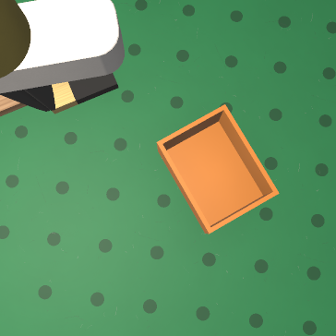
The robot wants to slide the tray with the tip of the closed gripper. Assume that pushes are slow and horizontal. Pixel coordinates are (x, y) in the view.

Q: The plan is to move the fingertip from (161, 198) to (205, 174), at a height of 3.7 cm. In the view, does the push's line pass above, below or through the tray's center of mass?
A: Through it

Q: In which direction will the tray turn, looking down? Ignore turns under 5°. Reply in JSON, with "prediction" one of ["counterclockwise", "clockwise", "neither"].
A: {"prediction": "neither"}
